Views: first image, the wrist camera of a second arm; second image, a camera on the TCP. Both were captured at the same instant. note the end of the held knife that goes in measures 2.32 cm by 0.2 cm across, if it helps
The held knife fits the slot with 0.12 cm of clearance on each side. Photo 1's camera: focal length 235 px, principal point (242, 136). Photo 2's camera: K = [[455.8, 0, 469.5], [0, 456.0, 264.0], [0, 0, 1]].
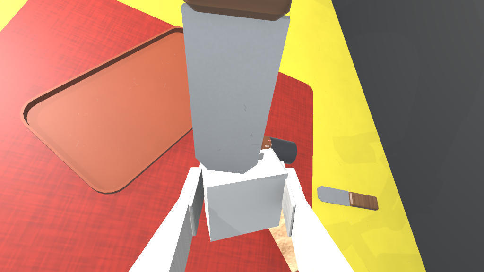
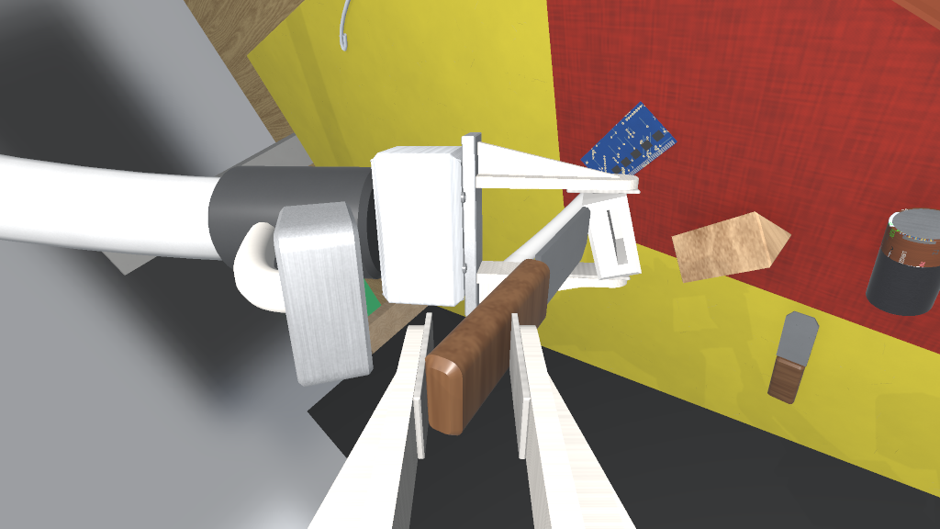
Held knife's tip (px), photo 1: (225, 171)
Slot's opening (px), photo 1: (239, 159)
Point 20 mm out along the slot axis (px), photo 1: (240, 121)
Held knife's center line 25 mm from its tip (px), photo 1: (228, 126)
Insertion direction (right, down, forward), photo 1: [-0.03, 0.84, 0.54]
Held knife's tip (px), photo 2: (587, 227)
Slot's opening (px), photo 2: (617, 237)
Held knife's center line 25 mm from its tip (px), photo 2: (569, 248)
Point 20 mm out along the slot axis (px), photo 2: (619, 253)
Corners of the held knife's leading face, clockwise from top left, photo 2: (588, 211), (590, 211), (586, 242), (584, 242)
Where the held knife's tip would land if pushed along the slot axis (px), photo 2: (587, 224)
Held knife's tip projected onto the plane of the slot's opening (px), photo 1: (225, 179)

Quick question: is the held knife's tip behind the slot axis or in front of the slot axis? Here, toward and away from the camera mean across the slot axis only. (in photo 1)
In front

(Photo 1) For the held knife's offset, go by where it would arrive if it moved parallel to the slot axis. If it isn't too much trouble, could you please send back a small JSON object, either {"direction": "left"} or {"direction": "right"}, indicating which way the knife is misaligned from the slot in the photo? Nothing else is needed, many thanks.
{"direction": "left"}

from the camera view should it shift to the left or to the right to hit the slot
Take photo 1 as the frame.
to the right

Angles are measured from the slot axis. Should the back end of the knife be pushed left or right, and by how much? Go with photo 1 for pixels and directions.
Left, 3°

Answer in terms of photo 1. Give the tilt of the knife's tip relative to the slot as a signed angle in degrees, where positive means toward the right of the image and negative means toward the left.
-3°

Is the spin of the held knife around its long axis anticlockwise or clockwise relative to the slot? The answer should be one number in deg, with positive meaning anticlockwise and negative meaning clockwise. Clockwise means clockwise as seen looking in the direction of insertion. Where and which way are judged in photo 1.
-19

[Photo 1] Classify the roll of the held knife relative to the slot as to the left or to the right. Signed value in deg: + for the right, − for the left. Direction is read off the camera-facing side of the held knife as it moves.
-19

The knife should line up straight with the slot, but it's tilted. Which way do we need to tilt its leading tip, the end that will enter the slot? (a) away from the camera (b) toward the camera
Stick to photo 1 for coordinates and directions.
b

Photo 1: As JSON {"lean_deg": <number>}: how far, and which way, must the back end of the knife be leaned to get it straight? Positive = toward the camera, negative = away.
{"lean_deg": -14}

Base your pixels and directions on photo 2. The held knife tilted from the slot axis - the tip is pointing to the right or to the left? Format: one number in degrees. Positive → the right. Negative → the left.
15
